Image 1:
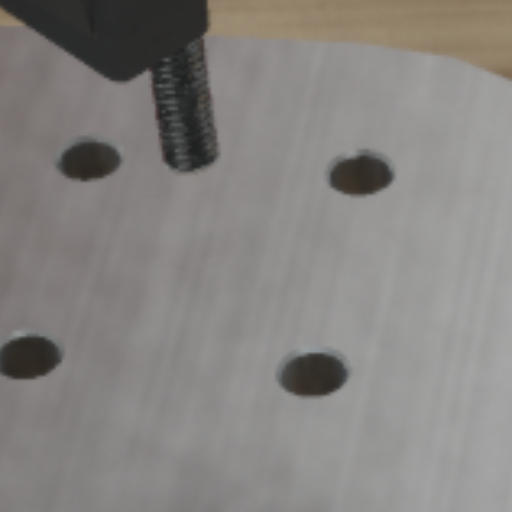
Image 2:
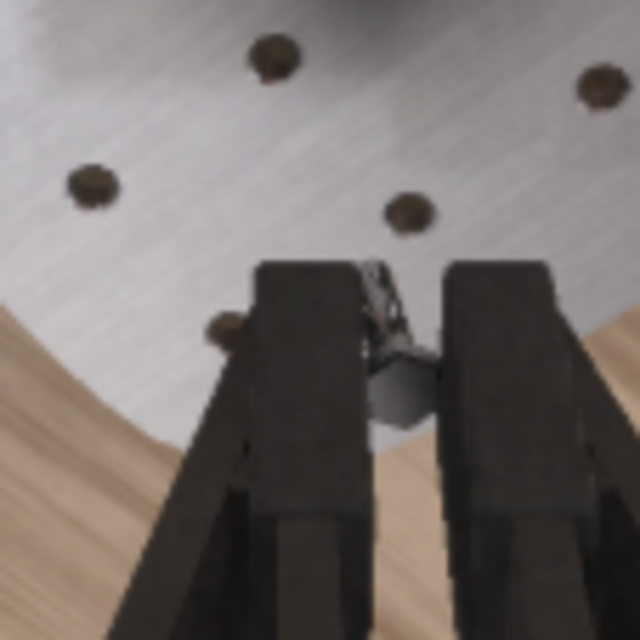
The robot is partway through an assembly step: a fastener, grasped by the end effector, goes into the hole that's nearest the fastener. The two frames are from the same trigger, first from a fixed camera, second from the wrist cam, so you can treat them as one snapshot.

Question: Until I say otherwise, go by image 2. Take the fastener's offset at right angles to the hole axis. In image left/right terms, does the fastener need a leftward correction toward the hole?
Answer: No
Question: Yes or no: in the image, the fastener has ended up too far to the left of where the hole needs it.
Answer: Yes
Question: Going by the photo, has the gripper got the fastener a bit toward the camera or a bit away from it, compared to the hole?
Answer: A bit toward the camera, 4.4 mm.
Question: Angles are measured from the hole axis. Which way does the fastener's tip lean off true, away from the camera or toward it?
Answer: Away
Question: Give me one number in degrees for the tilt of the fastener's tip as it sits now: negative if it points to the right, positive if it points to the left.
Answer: +5°
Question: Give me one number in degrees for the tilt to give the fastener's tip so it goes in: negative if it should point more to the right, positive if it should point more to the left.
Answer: -5°
